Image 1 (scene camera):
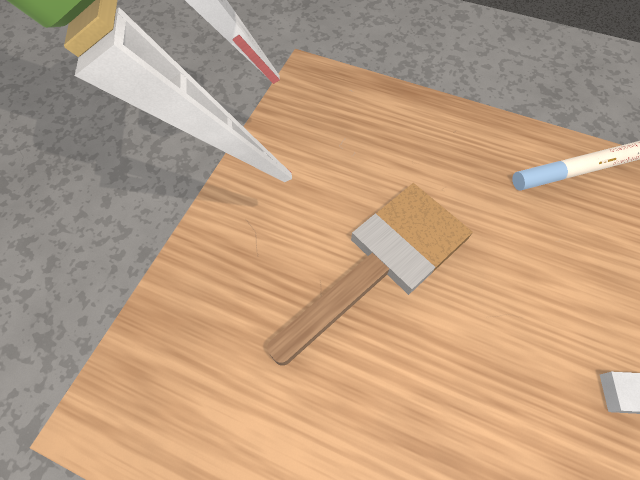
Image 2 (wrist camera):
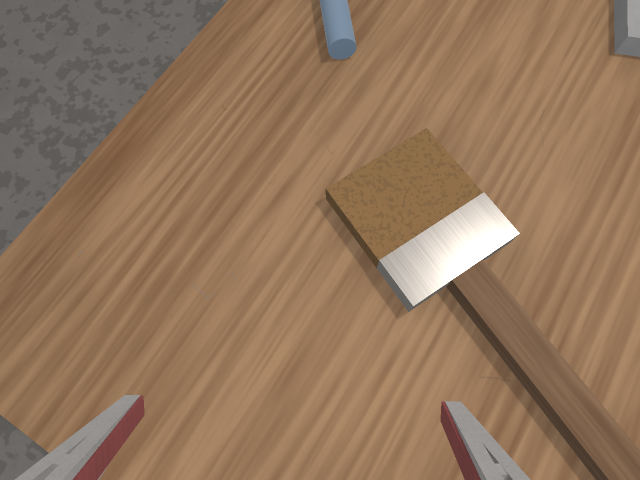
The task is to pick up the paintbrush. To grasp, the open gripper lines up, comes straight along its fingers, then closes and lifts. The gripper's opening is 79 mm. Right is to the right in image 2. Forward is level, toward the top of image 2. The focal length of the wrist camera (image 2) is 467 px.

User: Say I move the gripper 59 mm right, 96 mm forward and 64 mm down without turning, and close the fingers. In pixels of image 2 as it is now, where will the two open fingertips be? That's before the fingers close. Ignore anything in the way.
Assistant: (347, 187) and (519, 189)

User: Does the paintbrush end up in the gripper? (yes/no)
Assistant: no

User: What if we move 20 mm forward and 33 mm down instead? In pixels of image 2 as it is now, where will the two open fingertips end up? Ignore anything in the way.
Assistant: (187, 344) and (413, 348)

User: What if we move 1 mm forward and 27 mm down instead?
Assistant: (176, 401) and (421, 406)
